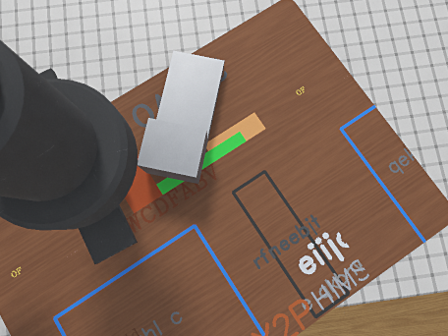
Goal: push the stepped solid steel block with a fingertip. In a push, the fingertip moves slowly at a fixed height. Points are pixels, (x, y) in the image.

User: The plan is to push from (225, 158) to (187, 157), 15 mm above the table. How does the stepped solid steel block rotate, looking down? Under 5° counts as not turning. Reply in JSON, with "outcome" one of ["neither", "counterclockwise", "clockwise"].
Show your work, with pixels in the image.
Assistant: In the image, it goes mostly left.
The center of mass is at (181, 129).
The push's line passes below the center of mass.
Pushing left, below the center of mass, turns it clockwise.
Answer: {"outcome": "clockwise"}
